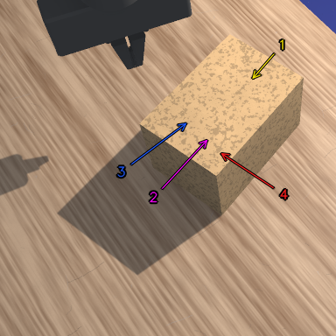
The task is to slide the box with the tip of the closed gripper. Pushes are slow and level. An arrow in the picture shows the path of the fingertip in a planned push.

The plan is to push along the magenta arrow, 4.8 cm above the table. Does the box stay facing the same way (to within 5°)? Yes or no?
Yes
